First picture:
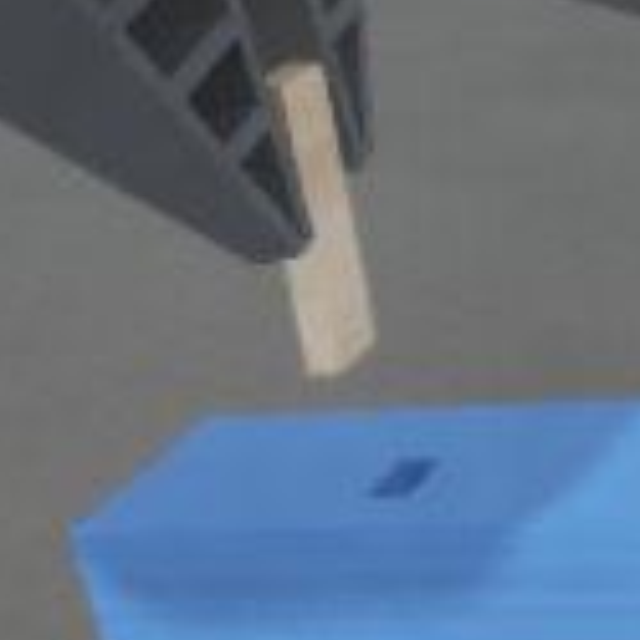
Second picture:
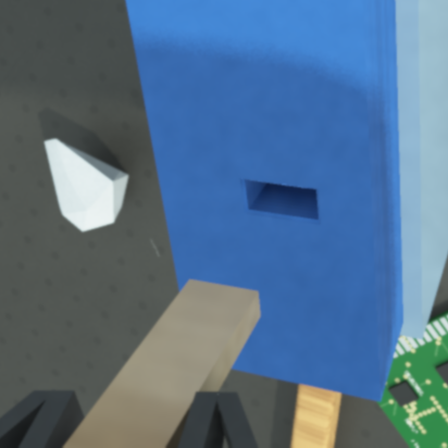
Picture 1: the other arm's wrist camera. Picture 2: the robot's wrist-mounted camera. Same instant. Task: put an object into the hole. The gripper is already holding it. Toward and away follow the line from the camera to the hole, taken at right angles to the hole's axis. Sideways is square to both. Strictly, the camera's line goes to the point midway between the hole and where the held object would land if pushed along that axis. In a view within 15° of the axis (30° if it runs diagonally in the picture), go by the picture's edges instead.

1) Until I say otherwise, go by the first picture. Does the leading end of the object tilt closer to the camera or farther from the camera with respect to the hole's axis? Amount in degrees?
Farther, 2 deg
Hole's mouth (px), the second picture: [280, 201]
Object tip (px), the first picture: [342, 356]
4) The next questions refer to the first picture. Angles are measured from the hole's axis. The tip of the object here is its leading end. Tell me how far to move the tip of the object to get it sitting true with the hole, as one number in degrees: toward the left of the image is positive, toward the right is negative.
-2°
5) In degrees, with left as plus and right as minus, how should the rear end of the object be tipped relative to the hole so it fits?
+2°
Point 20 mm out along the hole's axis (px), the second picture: [198, 329]
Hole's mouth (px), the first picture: [404, 474]
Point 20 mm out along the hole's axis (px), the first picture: [355, 276]
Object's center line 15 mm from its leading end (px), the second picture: [147, 414]
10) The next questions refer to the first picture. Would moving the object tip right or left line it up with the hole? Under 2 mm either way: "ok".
Right
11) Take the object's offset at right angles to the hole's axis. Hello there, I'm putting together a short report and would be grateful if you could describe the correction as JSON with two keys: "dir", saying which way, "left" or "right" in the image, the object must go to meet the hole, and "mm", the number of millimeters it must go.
{"dir": "right", "mm": 2.9}
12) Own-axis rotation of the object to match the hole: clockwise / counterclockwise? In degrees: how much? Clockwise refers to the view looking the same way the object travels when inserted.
0 deg
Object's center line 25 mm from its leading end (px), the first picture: [289, 96]
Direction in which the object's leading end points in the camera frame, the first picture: [0.10, 0.89, 0.45]
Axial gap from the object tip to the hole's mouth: 11.5 mm
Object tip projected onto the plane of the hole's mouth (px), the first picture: [370, 466]
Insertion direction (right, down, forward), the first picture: [0.15, 0.89, 0.43]
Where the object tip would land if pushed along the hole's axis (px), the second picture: [267, 229]
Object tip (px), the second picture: [224, 297]
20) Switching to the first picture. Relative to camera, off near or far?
Far
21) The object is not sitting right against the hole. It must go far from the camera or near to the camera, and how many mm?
Near to the camera, by 4.0 mm.
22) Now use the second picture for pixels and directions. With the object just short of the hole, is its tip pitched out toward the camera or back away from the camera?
Back away from the camera
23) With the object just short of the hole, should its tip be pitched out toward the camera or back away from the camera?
Out toward the camera
